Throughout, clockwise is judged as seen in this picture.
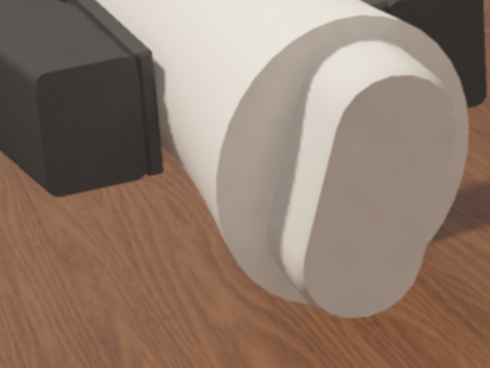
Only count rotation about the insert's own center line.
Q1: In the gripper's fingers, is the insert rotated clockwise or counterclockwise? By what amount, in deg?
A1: 17.6° clockwise
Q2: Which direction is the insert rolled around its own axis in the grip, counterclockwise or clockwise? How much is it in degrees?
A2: 17.6° clockwise
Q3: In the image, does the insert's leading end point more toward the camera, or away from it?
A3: toward
